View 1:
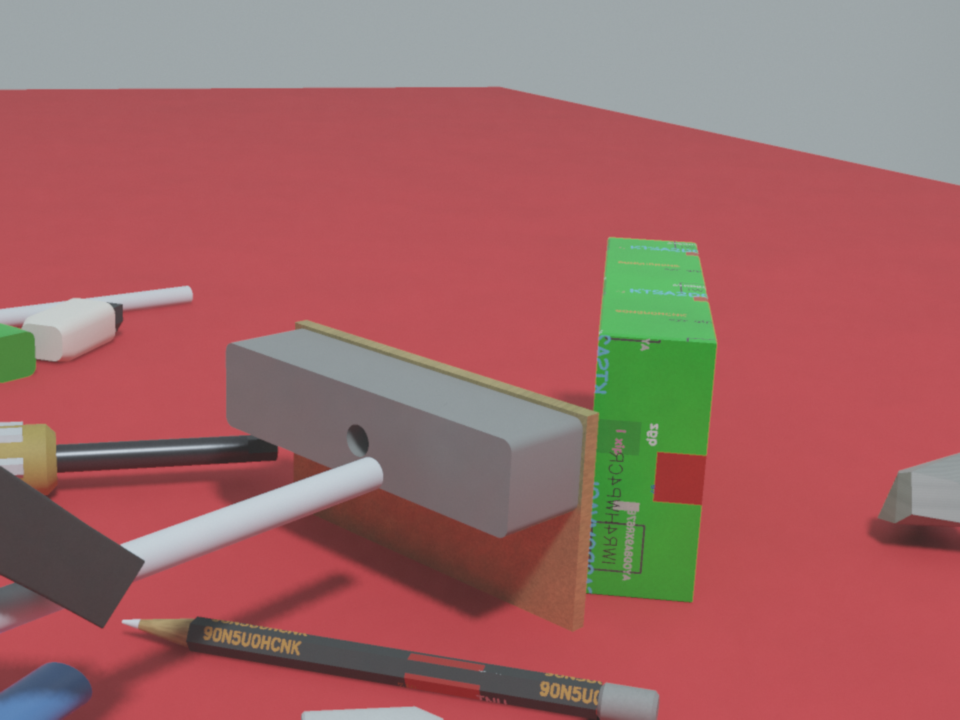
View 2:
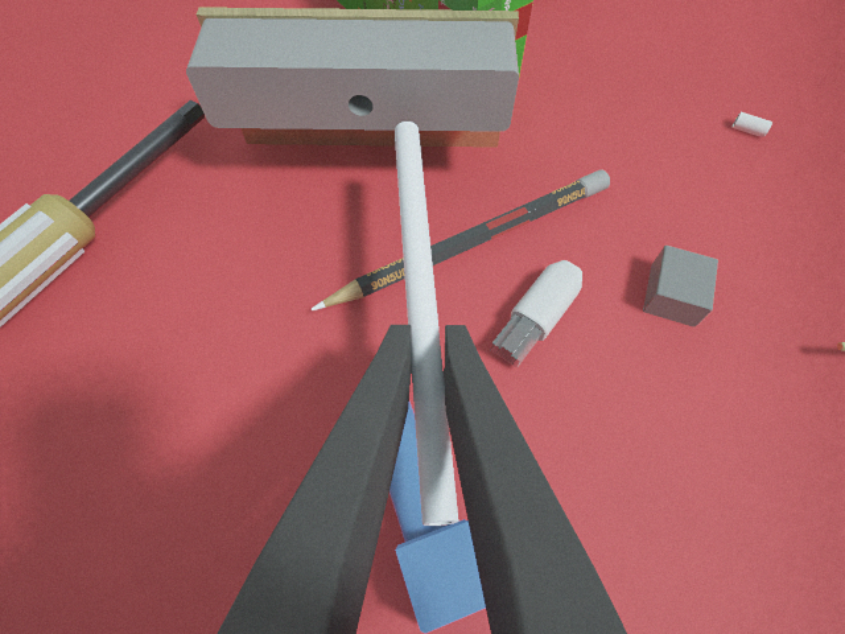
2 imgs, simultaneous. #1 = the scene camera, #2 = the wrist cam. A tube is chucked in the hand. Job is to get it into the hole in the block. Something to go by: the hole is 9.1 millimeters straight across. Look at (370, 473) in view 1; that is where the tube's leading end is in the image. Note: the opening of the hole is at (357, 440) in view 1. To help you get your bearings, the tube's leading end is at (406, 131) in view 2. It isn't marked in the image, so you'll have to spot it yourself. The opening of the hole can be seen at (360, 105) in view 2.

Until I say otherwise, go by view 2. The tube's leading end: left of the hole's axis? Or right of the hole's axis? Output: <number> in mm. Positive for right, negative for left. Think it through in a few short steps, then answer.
Tip at (406, 131), hole at (360, 105)
Gap along the axis ≈ 10.7 mm
Pushed straight in, it lands at (407, 110)
Its miss has a component of 47.0 px right
Scale that way ≈ 2.72 px/mm
Offset = 47.0 / 2.72 = 17.3 mm
Final answer: 17.3
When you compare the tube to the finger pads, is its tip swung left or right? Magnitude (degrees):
5° left
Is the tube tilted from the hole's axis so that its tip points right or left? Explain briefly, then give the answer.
Tip at (406, 131)
50 mm back along its center line: (416, 242)
If it were straight, that would be at (401, 243)
The difference has a component of 14.6 px right
At about 3.16 px/mm, that's 14.6 / 3.16 = 4.6 mm
Its back end leans asin(4.6 / 50) = 5° that way, so its tip points left
Final answer: Left
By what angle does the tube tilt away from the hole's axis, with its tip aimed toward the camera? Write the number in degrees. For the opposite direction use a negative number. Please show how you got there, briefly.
Tip at (406, 131)
50 mm back along its center line: (416, 242)
If it were straight, that would be at (401, 243)
The difference has a component of 1.3 px toward the camera
At about 1.92 px/mm, that's 1.3 / 1.92 = 0.7 mm
Its back end leans asin(0.7 / 50) = 1° that way, so its tip points away from the camera
Final answer: -1
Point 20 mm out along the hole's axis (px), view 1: (301, 456)
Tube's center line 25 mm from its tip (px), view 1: (302, 498)
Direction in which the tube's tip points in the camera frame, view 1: [0.62, -0.19, 0.76]
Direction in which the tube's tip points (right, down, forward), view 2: [-0.08, -0.88, 0.47]
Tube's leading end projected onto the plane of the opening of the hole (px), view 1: (400, 464)
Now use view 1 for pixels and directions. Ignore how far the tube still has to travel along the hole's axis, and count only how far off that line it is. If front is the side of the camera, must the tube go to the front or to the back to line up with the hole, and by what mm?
To the back, 14.5 mm.
